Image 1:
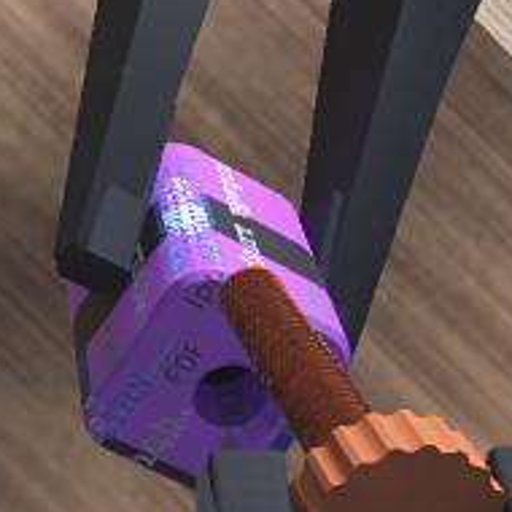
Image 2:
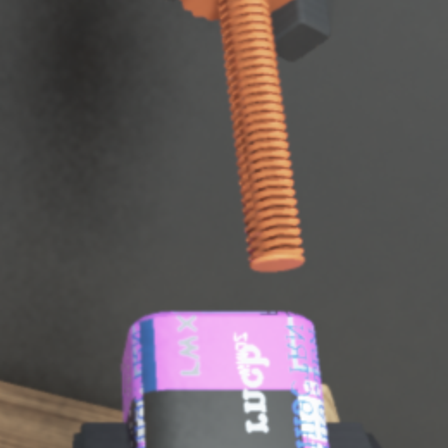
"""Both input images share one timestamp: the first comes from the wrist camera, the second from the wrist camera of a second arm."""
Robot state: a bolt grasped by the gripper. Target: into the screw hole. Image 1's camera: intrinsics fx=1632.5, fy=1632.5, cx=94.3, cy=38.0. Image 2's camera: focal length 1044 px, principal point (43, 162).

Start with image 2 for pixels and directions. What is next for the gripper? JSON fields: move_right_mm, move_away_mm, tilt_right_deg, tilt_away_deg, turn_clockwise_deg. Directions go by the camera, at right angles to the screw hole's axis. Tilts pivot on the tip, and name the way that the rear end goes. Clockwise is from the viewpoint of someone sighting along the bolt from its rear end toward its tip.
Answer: {"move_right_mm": -13.0, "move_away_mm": 14.7, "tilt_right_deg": 1, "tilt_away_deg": 8, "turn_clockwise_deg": 0}
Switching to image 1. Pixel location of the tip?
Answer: (250, 293)
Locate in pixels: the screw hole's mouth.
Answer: (231, 404)
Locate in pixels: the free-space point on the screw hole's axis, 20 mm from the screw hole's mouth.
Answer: (258, 507)
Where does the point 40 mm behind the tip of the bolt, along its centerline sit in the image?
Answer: (367, 478)
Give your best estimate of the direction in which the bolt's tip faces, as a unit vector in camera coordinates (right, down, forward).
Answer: [-0.19, -0.29, 0.94]
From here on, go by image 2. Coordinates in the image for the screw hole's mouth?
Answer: (195, 343)
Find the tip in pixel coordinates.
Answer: (277, 265)
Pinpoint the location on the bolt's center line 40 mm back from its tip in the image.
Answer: (244, 16)
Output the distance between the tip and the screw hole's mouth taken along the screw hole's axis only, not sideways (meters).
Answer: 0.006 m
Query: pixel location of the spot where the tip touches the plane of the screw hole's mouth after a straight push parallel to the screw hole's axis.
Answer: (281, 305)
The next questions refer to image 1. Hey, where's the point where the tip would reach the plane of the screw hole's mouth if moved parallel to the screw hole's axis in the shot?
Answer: (242, 267)
